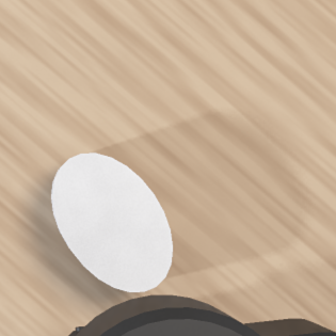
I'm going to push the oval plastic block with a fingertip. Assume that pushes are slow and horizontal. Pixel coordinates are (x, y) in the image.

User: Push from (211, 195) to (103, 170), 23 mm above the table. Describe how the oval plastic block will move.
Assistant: It slides, and turns counterclockwise by about 35° (seen from above).

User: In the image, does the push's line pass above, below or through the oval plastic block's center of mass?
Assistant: Above it

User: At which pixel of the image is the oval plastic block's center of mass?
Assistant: (109, 221)

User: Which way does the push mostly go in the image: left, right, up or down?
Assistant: left
